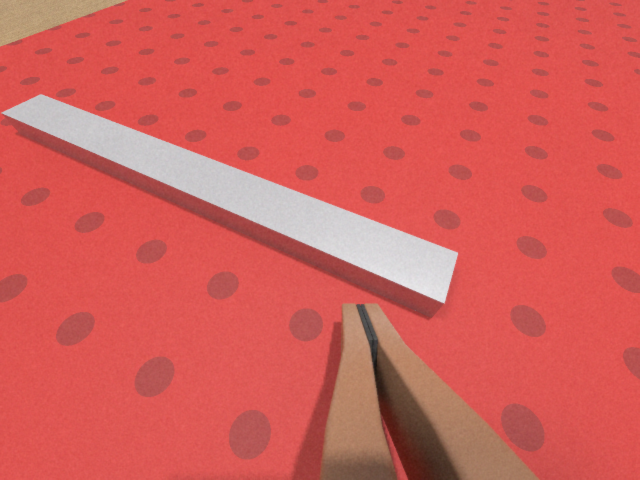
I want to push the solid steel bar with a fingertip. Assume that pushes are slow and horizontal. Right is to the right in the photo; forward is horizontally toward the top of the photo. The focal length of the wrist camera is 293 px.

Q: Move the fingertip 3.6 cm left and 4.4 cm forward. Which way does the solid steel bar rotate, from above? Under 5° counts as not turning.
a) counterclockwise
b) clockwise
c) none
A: c

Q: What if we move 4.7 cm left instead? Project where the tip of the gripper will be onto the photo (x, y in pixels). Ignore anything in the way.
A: (231, 328)

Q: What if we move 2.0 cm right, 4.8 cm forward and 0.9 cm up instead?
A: (397, 216)
